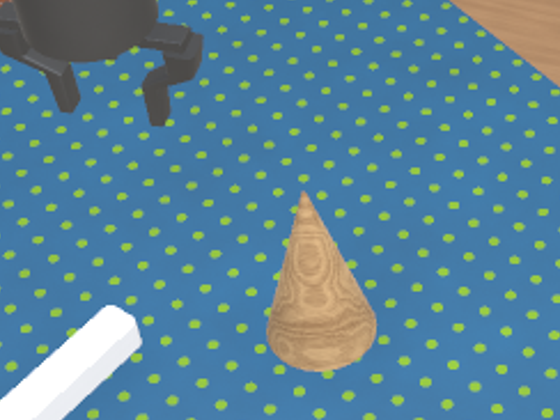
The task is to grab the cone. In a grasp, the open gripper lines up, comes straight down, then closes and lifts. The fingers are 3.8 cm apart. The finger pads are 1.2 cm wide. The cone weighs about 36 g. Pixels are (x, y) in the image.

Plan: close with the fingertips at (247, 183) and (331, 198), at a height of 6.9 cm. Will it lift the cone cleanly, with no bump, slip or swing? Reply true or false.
false
